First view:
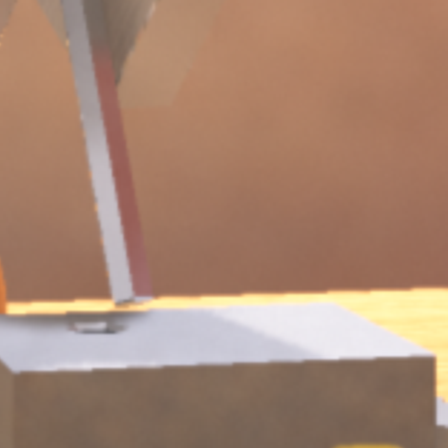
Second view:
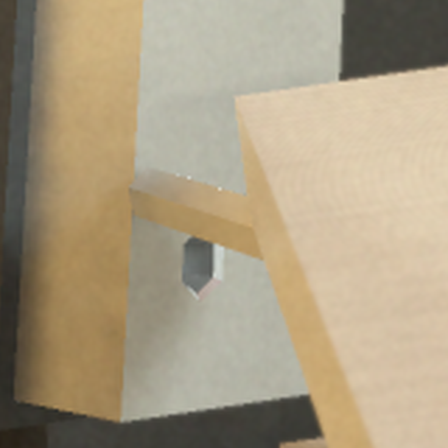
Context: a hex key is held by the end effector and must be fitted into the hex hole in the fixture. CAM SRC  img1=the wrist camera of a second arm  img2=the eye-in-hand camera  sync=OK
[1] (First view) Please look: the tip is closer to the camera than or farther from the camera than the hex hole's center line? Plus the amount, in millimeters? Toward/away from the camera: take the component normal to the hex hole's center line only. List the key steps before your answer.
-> The first view: tip at (133, 303), hex hole at (97, 328)
The second view: tip at (150, 193), hex hole at (203, 262)
Let g be the gap along the axis, d the offset away from the first view's camera, and s the offset to the right in the first view
s ≈ 4.5 mm
In the first view it looks 3.1 mm out along the axis: 0.98 g + 0.18 d = 3.1
In the second view it looks -5.9 mm out along the axis: 0.81 g - 0.58 d + 0.08 s = -5.9
Solving: g = 0.9 mm, d = 12.1 mm
Final answer: 12.1 mm farther
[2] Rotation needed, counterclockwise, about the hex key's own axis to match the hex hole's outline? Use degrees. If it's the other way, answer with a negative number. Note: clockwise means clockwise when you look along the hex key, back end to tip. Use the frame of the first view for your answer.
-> -19
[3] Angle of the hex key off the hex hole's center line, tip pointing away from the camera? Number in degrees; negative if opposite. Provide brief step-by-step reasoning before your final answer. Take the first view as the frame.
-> If it were straight, the hex key would be seen about 80° from end-on
It's seen about 99° from end-on
Its back end leans 99 - 80 = 19° farther from the camera, so its tip points closer to the camera
Final answer: -19
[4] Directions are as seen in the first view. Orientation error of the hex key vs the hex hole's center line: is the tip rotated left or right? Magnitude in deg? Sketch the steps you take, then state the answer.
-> Tip at (133, 303)
30 mm back along its center line: (93, 76)
If it were straight, that would be at (135, 65)
The difference has a component of 41.3 px left
At about 7.97 px/mm, that's 41.3 / 7.97 = 5.2 mm
Its back end leans asin(5.2 / 30) = 10° that way, so its tip points right
Final answer: 10° right
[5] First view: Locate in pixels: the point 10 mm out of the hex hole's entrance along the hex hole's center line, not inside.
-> (97, 246)
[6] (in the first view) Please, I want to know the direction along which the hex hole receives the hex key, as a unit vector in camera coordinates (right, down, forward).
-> [0.00, 0.99, 0.10]
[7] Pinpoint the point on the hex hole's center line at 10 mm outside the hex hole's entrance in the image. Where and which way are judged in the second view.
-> (284, 273)
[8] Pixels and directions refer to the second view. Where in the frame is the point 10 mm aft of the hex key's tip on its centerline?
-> (204, 211)
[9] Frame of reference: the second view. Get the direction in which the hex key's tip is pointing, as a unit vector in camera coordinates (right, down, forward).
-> [-0.46, -0.07, 0.89]
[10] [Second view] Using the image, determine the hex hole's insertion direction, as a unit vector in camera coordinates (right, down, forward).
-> [-0.75, 0.00, 0.66]
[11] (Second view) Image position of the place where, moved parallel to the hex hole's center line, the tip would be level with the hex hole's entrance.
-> (142, 192)
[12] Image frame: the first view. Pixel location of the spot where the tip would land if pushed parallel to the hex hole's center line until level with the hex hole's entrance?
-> (133, 311)
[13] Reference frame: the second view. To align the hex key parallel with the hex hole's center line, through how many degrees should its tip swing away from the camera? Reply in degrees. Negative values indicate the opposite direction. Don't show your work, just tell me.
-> -20
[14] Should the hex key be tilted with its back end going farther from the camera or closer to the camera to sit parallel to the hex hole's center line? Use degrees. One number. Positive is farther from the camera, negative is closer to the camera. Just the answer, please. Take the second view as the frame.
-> +20
